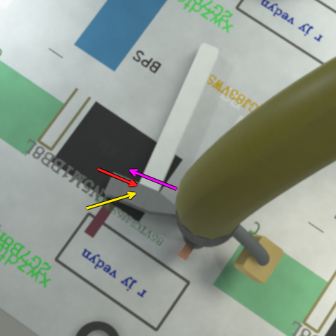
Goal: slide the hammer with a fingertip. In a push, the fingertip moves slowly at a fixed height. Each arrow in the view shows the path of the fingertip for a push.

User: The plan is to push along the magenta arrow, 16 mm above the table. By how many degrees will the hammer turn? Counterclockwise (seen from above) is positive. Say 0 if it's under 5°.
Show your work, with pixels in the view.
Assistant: The push goes from [176, 188] to [130, 170].
In the view, it goes mostly left.
The center of mass is at [145, 188].
The push's line passes above the center of mass.
Pushing left, above the center of mass, turns it counterclockwise.
Answer: 27
